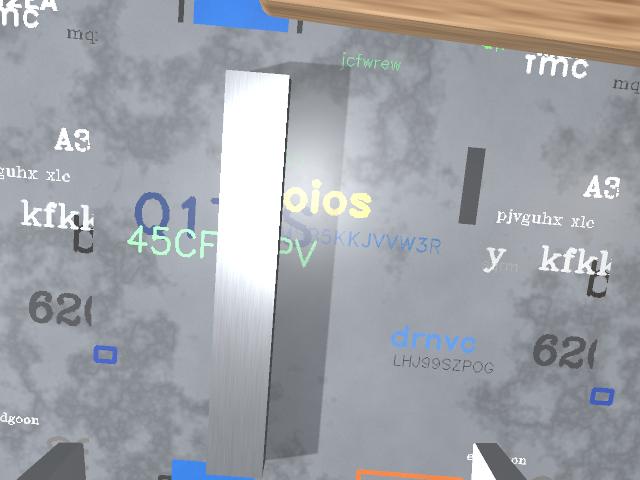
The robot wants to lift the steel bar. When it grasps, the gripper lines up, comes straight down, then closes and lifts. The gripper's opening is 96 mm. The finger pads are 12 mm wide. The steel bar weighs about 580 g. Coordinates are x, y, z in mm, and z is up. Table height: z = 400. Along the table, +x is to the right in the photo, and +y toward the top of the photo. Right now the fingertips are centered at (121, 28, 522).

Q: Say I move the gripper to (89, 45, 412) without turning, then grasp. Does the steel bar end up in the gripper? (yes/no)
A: yes

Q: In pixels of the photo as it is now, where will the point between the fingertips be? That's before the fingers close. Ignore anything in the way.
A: (226, 287)

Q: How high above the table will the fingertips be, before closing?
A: 12 mm

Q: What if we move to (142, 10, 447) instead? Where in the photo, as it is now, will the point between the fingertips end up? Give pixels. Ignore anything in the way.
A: (347, 393)

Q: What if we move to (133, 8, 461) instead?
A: (325, 416)

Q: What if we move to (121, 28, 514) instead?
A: (280, 443)
